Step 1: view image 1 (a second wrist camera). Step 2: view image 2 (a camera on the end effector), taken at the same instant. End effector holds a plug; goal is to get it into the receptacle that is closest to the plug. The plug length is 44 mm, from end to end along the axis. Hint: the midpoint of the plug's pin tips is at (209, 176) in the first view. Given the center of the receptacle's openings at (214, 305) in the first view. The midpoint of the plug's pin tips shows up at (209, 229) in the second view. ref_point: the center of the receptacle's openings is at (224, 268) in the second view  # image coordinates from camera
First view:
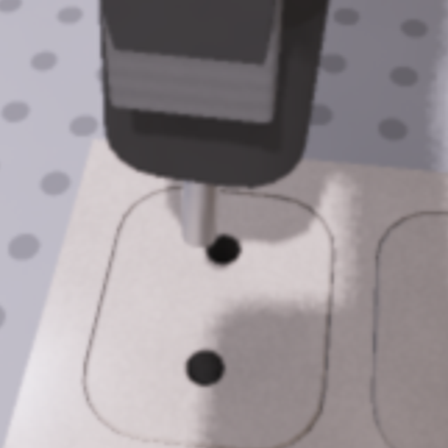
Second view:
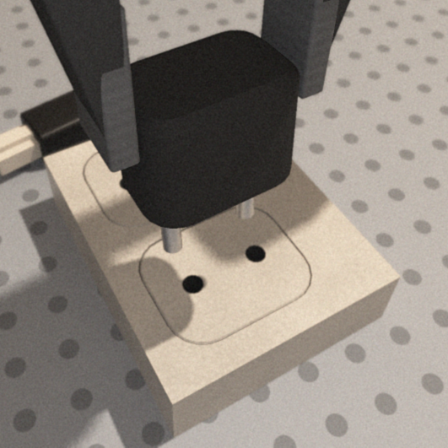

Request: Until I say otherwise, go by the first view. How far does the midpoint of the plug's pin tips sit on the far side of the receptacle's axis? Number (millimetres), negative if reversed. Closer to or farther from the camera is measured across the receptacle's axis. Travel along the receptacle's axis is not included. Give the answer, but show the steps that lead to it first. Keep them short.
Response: The first view: lower end at (209, 176), receptacle at (214, 305)
The second view: lower end at (209, 229), receptacle at (224, 268)
Let g be the gap along the axis, d the offset away from the first view's camera, and s the offset to the right in the first view
s ≈ 0.1 mm
In the first view it looks 16.4 mm out along the axis: 0.52 g + 0.85 d = 16.4
In the second view it looks 8.3 mm out along the axis: 0.54 g - 0.6 d + 0.59 s = 8.3
Solving: g = 21.8 mm, d = 5.9 mm
=> 5.9

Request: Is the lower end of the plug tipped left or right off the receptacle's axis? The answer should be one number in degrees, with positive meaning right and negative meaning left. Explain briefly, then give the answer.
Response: Lower end at (209, 176)
10 mm back along its center line: (212, 126)
If it were straight, that would be at (207, 126)
The difference has a component of 5.7 px right
At about 8.02 px/mm, that's 5.7 / 8.02 = 0.7 mm
Its back end leans asin(0.7 / 10) = 4° that way, so its lower end points left
=> -4
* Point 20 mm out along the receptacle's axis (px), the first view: (210, 222)
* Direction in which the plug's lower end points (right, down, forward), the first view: [-0.04, 0.73, 0.68]
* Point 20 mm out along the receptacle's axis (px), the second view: (228, 221)
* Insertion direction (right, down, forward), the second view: [-0.01, 0.70, 0.71]
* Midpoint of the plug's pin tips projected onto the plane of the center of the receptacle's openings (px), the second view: (207, 281)
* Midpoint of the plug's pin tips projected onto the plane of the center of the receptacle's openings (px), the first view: (213, 269)

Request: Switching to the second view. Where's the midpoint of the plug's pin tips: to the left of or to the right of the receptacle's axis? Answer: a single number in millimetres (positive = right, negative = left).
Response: -4.3

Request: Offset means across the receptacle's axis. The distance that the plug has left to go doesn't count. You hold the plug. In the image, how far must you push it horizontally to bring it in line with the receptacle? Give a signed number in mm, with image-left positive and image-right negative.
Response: -4.3 mm
